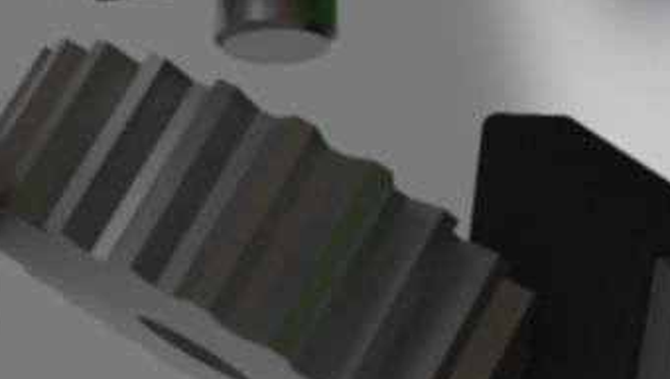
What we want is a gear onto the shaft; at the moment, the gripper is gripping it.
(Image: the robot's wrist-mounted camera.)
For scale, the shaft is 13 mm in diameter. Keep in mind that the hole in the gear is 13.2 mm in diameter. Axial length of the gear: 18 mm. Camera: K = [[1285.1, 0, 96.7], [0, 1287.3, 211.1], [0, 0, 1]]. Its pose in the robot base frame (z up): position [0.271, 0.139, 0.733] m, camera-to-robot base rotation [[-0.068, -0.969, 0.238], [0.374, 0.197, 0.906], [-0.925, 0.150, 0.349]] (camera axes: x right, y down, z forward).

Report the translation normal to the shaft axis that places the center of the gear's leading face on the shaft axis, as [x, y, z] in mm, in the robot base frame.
[0.0, -0.3, 0.3]
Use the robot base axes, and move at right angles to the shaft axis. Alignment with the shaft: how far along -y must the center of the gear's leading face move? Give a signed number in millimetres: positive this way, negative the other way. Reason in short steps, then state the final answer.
Move right ≈ -0.4 mm, along [-0.10, 0.25, -0.96]
Move to the far side ≈ -0.2 mm, along [0.03, 0.97, 0.24]
y: -0.4 × 0.25 + -0.2 × 0.97 = -0.3 mm
Final answer: 0.3
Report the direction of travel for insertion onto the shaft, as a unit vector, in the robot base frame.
[0.99, 0.00, -0.11]
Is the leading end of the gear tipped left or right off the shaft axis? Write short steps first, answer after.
Leading end at [279, 203]
10 mm back along its center line: [230, 286]
If it were straight, that would be at [278, 300]
The difference has a component of 48.0 px left
At about 9.97 px/mm, that's 48.0 / 9.97 = 4.8 mm
Its rear end leans asin(4.8 / 10) = 29° that way, so its leading end points right
Final answer: Right
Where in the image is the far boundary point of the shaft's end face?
[275, 64]
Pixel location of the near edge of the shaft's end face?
[275, 29]
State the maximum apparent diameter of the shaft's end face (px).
108 px
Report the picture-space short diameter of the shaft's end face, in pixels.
35 px
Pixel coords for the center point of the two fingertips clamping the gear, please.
[228, 218]
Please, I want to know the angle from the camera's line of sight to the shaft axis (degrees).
71 degrees
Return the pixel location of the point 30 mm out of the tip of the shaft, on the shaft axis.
[274, 333]
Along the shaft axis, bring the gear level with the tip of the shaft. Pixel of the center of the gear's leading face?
[279, 48]
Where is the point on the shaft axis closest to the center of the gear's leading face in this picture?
[275, 202]
